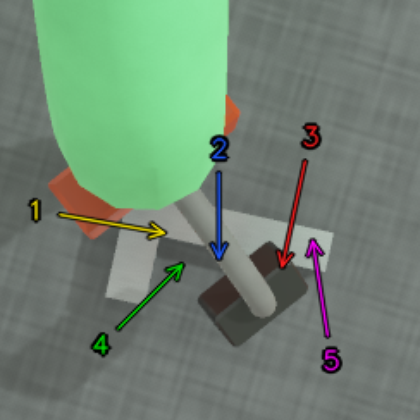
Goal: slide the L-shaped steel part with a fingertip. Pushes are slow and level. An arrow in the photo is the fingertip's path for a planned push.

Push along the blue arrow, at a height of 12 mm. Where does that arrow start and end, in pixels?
From [218, 172] to [219, 257]

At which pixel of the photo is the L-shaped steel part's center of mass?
[202, 240]

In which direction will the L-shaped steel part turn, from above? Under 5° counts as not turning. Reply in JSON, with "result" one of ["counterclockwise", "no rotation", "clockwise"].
{"result": "clockwise"}
